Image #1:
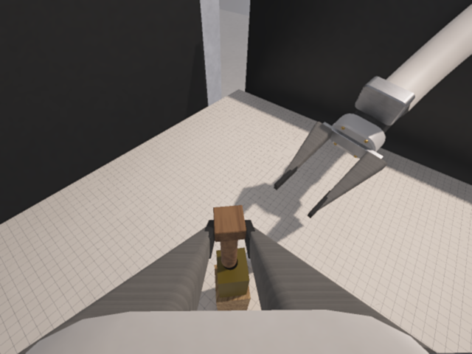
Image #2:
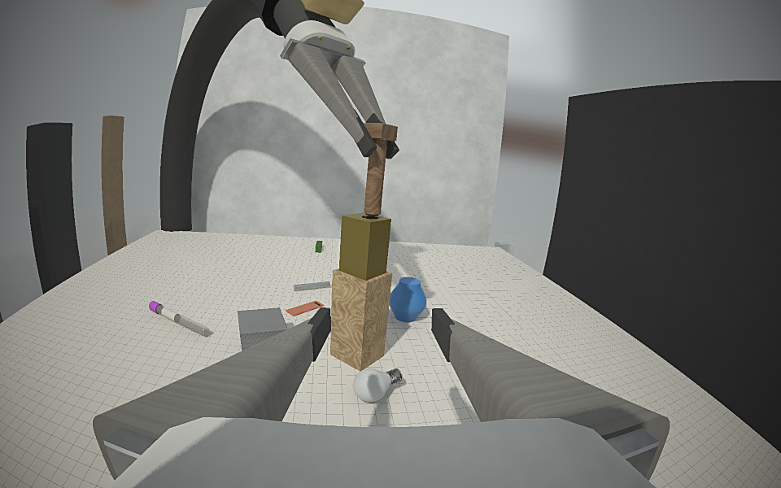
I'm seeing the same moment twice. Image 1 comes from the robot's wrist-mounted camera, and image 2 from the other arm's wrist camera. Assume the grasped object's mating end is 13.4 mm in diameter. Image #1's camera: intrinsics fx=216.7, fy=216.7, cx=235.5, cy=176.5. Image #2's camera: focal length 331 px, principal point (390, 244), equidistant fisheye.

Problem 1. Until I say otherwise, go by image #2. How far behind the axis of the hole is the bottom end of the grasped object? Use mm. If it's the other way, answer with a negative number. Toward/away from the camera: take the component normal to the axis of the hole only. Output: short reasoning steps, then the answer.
Image #2: tip at (372, 215), hole at (370, 217)
Image #1: tip at (229, 260), hole at (230, 262)
Let g be the gap along the axis, d the offset away from image #2's camera, and s the offset to the right in image #2
s ≈ 1.3 mm
In image #2 it looks 2.0 mm out along the axis: 0.98 g + 0.19 d = 2.0
In image #1 it looks 1.4 mm out along the axis: 0.34 g - 0.65 d + 0.67 s = 1.4
Solving: g = 2.0 mm, d = 0.2 mm
Answer: +0.2
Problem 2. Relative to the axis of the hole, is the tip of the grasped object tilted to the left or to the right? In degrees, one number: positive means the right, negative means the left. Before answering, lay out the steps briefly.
Tip at (372, 215)
50 mm back along its center line: (377, 151)
If it were straight, that would be at (377, 151)
The difference has a component of 0.0 px to the right
At about 1.3 px/mm, that's 0.0 / 1.3 = 0.0 mm
Its rear end leans asin(0.0 / 50) = 0° that way
Answer: 0
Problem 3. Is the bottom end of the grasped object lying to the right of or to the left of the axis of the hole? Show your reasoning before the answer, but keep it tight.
Tip at (372, 215), hole at (370, 217)
Gap along the axis ≈ 2.0 mm
Pushed straight in, it lands at (371, 217)
Its miss has a component of 1.7 px to the right
Scale that way ≈ 1.26 px/mm
Offset = 1.7 / 1.26 = 1.3 mm
Answer: Right
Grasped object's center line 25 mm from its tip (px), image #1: (229, 248)
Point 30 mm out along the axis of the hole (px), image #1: (230, 248)
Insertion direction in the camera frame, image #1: [-0.02, 0.66, 0.75]
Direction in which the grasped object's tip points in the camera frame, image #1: [-0.02, 0.66, 0.75]
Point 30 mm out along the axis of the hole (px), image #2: (373, 179)
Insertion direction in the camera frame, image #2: [-0.09, 0.96, 0.26]
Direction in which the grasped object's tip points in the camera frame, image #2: [-0.09, 0.96, 0.26]
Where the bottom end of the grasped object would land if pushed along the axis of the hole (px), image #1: (229, 261)
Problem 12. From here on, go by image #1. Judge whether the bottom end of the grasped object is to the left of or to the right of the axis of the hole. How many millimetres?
Left, 1.2 mm
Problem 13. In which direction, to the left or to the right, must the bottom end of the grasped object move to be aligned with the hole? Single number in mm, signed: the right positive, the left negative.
+1.2
